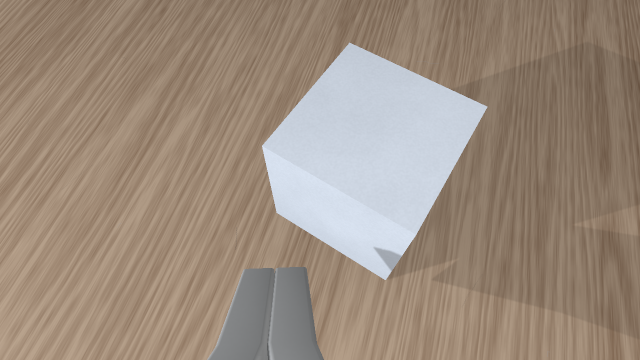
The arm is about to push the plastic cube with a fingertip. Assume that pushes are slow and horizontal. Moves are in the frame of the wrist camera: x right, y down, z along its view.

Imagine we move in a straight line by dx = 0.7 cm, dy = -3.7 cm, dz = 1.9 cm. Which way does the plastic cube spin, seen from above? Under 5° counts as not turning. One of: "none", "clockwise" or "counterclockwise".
clockwise
